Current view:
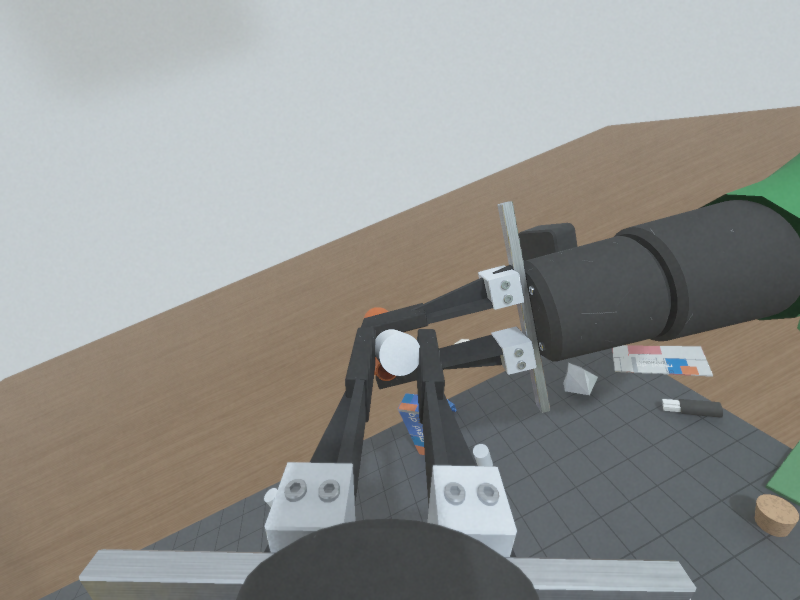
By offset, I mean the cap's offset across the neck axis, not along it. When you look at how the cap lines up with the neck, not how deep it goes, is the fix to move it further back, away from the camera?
Yes

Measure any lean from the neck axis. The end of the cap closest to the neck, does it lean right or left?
It leans left.

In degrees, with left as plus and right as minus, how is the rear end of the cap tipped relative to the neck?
-6°

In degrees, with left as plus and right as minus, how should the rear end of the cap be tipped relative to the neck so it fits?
+6°

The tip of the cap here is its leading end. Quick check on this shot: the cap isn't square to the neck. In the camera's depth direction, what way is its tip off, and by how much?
Away from the camera, 13°

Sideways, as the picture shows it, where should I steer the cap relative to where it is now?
Further left
